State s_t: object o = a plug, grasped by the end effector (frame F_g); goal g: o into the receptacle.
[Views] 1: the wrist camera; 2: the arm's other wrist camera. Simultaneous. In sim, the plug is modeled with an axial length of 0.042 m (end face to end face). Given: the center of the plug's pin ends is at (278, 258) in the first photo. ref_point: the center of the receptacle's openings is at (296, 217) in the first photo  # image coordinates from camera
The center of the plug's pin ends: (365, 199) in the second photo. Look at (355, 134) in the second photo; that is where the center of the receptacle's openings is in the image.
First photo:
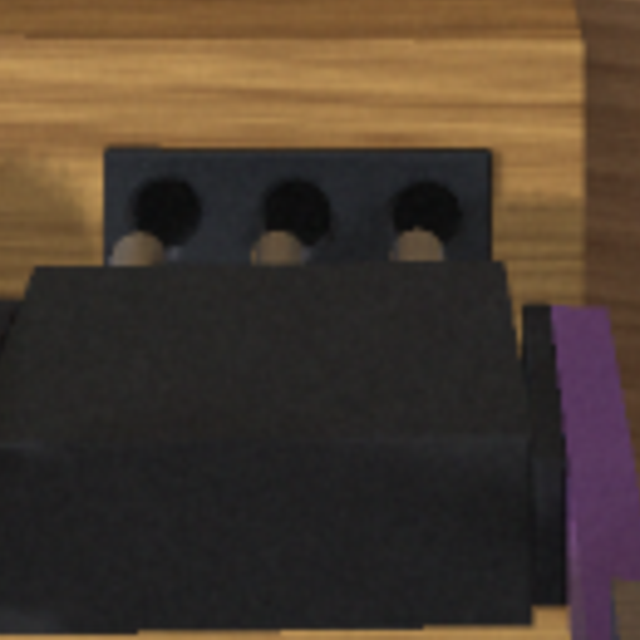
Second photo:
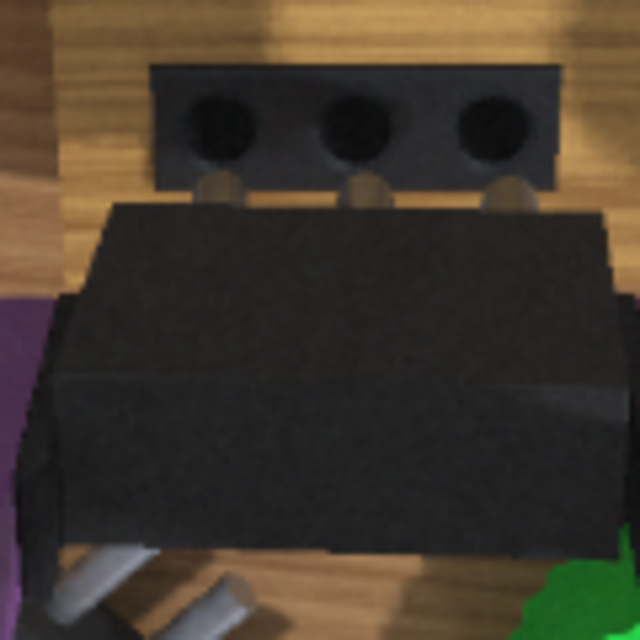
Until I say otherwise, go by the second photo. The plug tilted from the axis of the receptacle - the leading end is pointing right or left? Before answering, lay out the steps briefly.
Leading end at (365, 199)
30 mm back along its center line: (347, 378)
If it were straight, that would be at (368, 391)
The difference has a component of 20.8 px left
At about 14.28 px/mm, that's 20.8 / 14.28 = 1.5 mm
Its tail end leans asin(1.5 / 30) = 3° that way, so its leading end points right
So: right

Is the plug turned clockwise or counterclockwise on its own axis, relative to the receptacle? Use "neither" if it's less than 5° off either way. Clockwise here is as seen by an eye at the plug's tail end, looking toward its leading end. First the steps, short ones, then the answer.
Across its leading end, its midline runs from (195, 195) to (536, 203)
Matched to the receptacle, that would run from (195, 195) to (536, 203)
So it's rolled about 0°
So: neither
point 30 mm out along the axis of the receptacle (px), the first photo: (265, 367)
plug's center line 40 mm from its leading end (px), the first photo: (253, 521)
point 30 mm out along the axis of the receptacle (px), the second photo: (357, 303)
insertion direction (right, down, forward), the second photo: [0.00, -0.37, 0.93]
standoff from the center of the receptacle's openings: 11.1 mm
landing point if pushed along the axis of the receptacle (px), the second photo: (364, 142)
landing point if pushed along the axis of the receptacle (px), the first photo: (288, 209)
